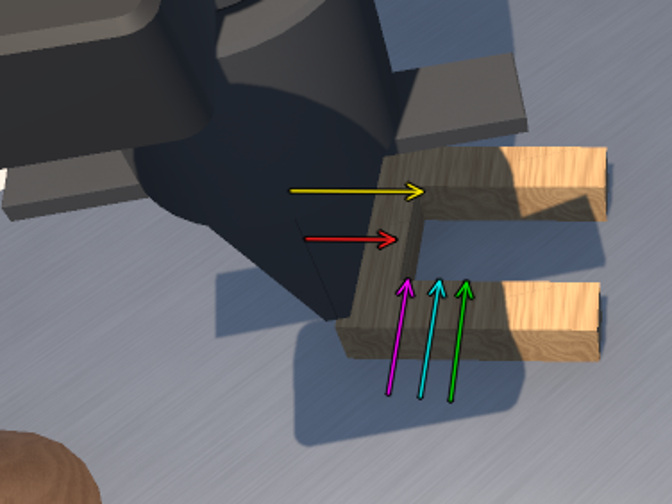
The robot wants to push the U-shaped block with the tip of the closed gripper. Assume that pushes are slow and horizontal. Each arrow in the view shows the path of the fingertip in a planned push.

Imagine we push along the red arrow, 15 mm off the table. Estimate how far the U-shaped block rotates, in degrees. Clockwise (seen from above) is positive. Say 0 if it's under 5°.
0
